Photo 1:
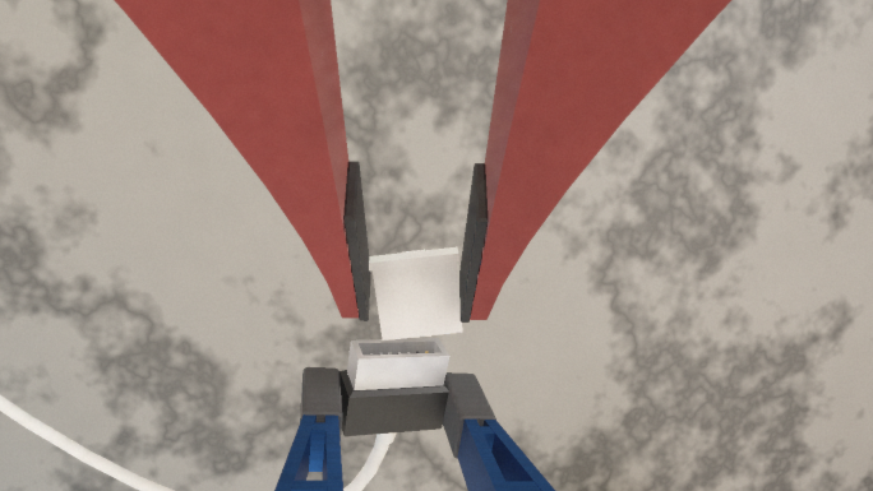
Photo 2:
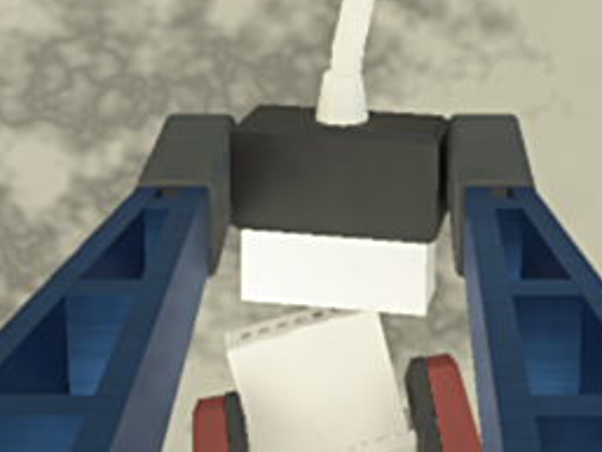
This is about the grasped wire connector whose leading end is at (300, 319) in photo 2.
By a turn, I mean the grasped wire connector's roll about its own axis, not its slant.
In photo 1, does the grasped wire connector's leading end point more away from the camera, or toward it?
away
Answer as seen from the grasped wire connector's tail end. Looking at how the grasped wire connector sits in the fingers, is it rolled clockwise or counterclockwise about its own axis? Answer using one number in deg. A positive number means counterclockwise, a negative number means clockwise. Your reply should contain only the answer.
+1
